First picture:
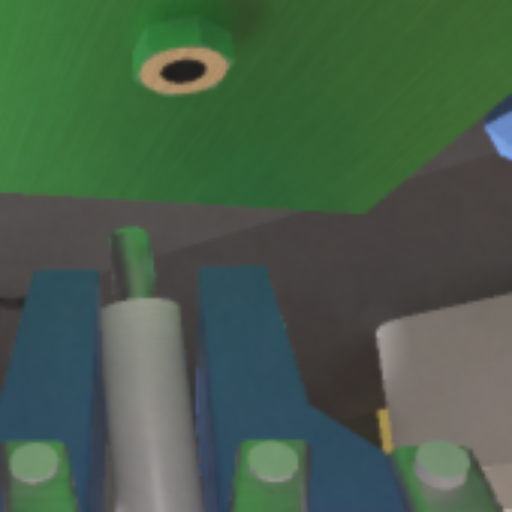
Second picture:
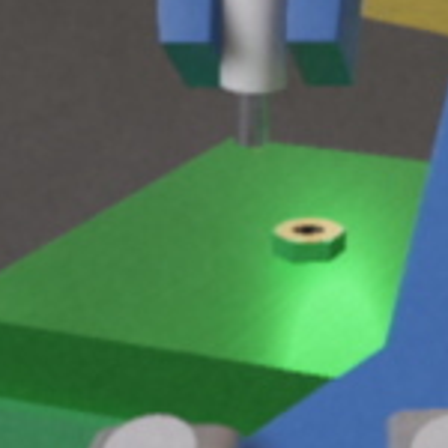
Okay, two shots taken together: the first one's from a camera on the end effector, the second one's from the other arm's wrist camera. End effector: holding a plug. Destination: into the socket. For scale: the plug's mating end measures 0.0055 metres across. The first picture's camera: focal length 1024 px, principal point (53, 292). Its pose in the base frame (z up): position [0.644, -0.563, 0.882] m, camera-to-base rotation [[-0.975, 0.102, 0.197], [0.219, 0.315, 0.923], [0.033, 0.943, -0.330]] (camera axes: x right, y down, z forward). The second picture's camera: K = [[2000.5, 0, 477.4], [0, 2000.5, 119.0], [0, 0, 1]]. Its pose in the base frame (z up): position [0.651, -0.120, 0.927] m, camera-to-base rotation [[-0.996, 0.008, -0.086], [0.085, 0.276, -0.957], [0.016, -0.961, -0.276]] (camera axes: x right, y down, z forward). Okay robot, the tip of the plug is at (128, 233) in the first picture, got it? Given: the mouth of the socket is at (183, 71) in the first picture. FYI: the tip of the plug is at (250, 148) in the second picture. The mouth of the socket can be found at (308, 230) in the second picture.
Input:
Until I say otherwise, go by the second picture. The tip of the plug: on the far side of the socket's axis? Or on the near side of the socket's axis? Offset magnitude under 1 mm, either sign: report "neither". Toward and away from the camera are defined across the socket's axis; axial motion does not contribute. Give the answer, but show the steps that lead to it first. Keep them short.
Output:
The second picture: tip at (250, 148), socket at (308, 230)
The first picture: tip at (128, 233), socket at (183, 71)
Let g be the gap along the axis, d the offset away from the second picture's camera, and s the offset to the right in the second picture
s ≈ -9.6 mm
In the second picture it looks 13.7 mm out along the axis: 0.94 g + 0.33 d = 13.7
In the first picture it looks 19.9 mm out along the axis: 0.86 g - 0.51 d - 0.04 s = 19.9
Solving: g = 17.6 mm, d = -8.6 mm
Final answer: Near side
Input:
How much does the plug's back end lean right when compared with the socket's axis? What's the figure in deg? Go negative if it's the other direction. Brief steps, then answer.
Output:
Tip at (250, 148)
20 mm back along its center line: (254, 30)
If it were straight, that would be at (248, 30)
The difference has a component of 6.3 px right
At about 6.17 px/mm, that's 6.3 / 6.17 = 1.0 mm
Its back end leans asin(1.0 / 20) = 3° that way, so its tip points left
Final answer: 3
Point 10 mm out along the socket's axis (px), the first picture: (189, 141)
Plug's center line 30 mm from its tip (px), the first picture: (154, 460)
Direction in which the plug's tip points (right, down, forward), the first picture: [-0.08, -0.94, 0.34]
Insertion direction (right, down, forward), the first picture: [-0.03, -0.94, 0.33]
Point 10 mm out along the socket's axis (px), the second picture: (308, 174)
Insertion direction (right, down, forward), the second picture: [-0.02, 0.96, 0.28]
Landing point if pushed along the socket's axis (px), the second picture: (252, 248)
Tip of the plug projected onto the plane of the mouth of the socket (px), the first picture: (120, 114)
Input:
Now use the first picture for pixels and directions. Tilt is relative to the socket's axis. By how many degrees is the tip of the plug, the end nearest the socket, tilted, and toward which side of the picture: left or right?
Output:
3° to the left
